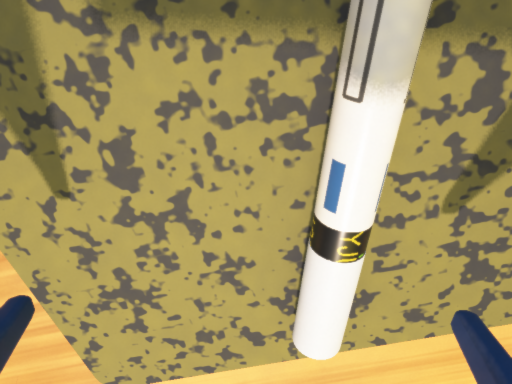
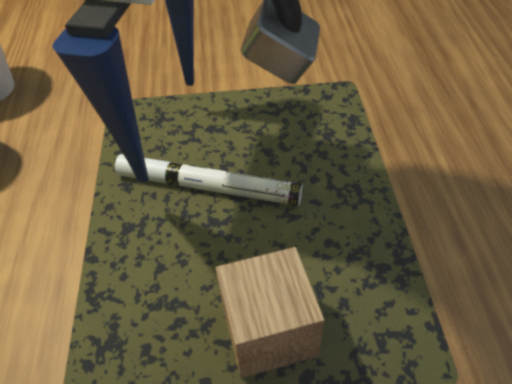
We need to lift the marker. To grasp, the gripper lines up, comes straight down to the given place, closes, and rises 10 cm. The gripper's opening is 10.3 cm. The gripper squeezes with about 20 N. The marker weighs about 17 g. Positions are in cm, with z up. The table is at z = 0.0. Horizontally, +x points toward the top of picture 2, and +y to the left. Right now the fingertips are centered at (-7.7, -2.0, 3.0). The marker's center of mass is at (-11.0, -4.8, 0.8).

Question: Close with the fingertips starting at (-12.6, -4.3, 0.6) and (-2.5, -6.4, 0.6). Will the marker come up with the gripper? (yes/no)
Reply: yes
